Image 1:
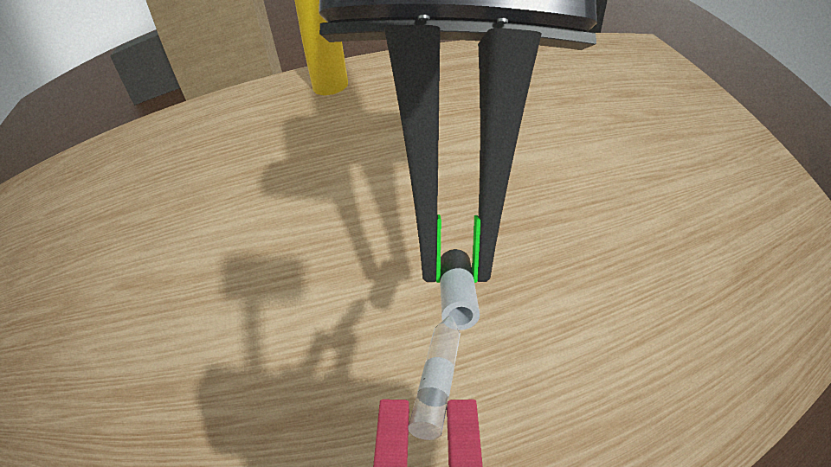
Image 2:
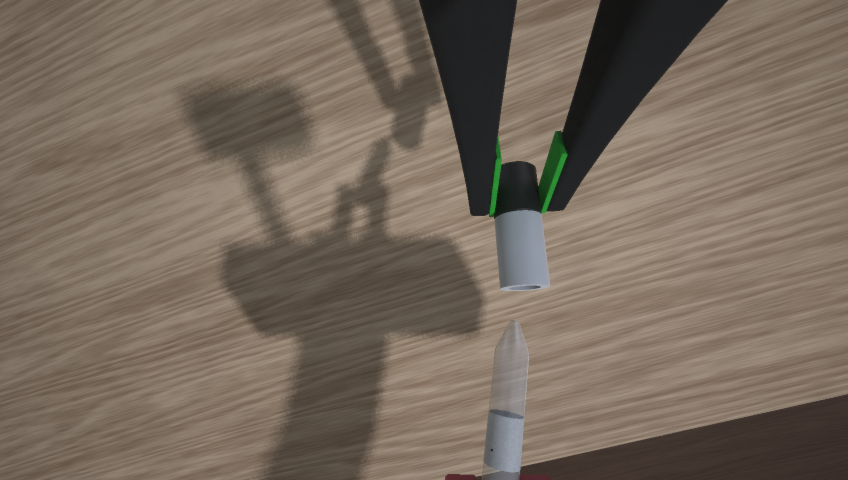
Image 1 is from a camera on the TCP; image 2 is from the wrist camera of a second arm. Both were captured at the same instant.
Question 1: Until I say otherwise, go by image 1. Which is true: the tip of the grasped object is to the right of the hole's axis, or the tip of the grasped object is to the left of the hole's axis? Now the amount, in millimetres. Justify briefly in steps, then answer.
Tip at (449, 318), hole at (460, 316)
Gap along the axis ≈ 11.3 mm
Pushed straight in, it lands at (448, 300)
Its miss has a component of 10.7 px to the left
Scale that way ≈ 2.34 px/mm
Offset = 10.7 / 2.34 = 4.6 mm
Answer: left, 4.6 mm
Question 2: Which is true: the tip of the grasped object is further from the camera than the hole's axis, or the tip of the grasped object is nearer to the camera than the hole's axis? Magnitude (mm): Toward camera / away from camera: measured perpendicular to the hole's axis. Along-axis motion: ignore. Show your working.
Image 1: tip at (449, 318), hole at (460, 316)
Image 2: tip at (514, 321), hole at (524, 287)
Let g be the gap along the axis, d the offset away from image 1's camera, and s the offset to the right in image 1
s ≈ -4.6 mm
In image 1 it looks 0.3 mm out along the axis: 0.66 g + 0.75 d + 0.02 s = 0.3
In image 2 it looks 10.0 mm out along the axis: 0.99 g + 0.13 d + 0.01 s = 10.0
Solving: g = 11.4 mm, d = -9.5 mm
Answer: nearer, 9.5 mm
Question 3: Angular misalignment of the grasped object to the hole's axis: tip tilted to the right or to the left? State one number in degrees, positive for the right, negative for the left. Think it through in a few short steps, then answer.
Tip at (449, 318)
50 mm back along its center line: (427, 421)
If it were straight, that would be at (457, 423)
The difference has a component of 29.8 px to the left
At about 3.32 px/mm, that's 29.8 / 3.32 = 9.0 mm
Its tail end leans asin(9.0 / 50) = 10° that way, so its tip points to the right
Answer: +10
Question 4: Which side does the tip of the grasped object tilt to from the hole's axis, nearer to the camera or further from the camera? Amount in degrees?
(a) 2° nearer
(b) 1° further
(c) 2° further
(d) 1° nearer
c
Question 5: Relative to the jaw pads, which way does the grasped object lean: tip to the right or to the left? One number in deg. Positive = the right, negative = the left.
+10
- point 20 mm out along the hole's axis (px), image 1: (464, 348)
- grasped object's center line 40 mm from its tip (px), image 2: (501, 463)
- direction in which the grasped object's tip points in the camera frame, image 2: [0.16, -0.95, 0.25]
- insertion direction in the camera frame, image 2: [-0.03, -0.96, 0.27]
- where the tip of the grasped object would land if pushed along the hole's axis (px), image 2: (511, 284)
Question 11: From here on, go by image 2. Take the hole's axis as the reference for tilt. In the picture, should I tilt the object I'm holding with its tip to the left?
Yes
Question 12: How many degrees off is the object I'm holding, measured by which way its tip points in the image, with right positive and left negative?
10°
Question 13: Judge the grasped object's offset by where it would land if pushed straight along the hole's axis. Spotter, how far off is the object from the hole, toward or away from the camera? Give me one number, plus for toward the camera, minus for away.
+9.5 mm
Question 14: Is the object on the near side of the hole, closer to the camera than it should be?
Yes
